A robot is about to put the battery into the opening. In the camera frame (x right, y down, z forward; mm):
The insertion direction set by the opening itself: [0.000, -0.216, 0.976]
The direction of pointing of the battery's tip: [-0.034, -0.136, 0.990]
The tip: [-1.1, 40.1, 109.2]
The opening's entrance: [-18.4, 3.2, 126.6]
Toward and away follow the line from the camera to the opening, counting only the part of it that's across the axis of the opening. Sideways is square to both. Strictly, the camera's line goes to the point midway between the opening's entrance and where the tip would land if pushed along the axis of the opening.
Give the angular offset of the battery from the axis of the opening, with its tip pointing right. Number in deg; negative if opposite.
-0.9
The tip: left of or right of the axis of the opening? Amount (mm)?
right, 23.5 mm
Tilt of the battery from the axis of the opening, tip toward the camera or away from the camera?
away
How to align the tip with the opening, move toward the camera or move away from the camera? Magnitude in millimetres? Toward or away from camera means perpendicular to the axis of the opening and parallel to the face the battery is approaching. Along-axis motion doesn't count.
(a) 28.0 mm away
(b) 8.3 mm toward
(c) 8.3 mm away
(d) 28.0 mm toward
d
